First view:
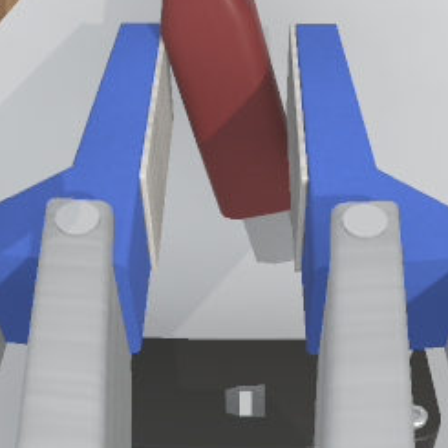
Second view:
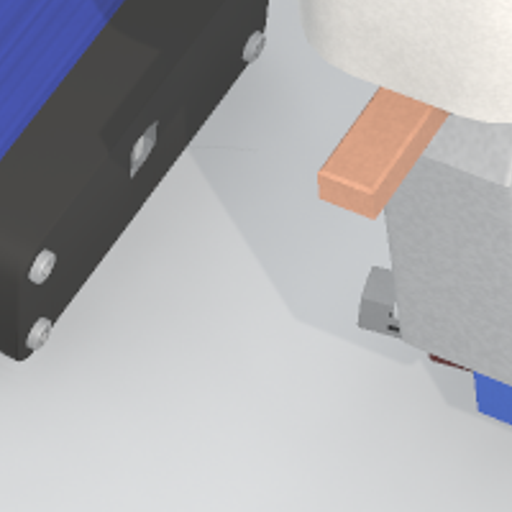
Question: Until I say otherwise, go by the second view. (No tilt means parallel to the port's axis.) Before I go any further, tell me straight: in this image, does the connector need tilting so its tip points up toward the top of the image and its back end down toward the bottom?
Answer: Yes
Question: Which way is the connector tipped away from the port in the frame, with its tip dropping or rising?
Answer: dropping
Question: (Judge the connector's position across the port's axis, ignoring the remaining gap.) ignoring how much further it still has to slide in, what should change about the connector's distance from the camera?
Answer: make it farther
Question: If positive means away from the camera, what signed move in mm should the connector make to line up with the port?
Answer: +3 mm
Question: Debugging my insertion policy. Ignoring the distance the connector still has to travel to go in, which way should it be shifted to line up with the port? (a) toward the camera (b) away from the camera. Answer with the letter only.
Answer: b
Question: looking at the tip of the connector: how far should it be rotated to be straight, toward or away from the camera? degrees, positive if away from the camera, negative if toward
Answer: +7°
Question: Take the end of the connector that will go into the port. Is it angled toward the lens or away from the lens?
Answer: Toward the lens
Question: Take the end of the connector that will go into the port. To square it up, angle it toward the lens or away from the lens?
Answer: Away from the lens
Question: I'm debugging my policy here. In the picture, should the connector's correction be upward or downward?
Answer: Upward
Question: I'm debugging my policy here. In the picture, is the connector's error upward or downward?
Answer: Downward
